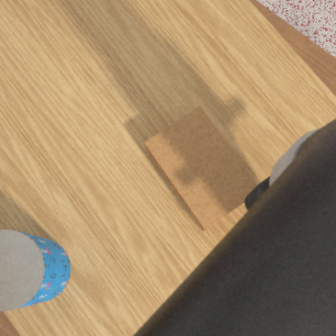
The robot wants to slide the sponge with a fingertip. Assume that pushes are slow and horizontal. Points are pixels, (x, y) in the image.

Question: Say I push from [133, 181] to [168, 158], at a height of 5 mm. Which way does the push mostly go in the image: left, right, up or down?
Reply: right

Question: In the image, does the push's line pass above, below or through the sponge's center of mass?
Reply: Above it

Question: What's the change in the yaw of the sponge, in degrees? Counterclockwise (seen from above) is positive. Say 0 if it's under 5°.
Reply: -19
